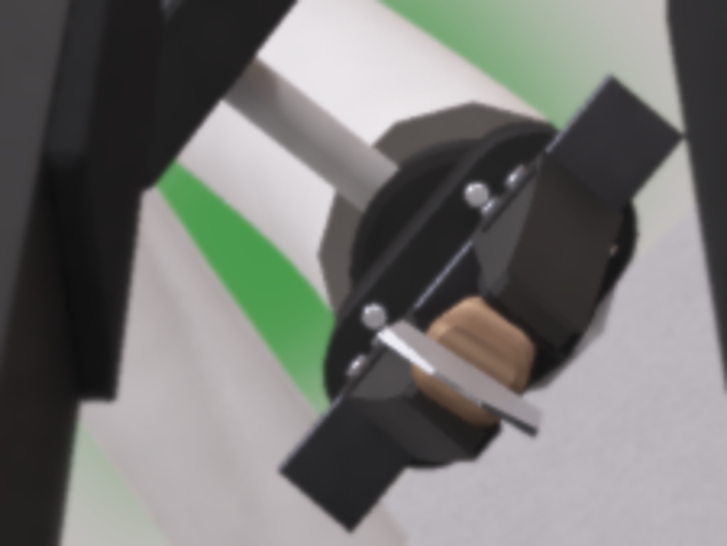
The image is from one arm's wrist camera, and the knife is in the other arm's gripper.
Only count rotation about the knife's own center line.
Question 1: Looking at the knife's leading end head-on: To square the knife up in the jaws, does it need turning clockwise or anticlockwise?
Clockwise
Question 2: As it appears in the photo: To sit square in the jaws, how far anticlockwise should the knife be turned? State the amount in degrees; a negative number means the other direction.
-7.6
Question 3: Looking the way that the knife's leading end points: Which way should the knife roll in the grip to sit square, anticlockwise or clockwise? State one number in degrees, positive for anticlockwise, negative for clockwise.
+7.6
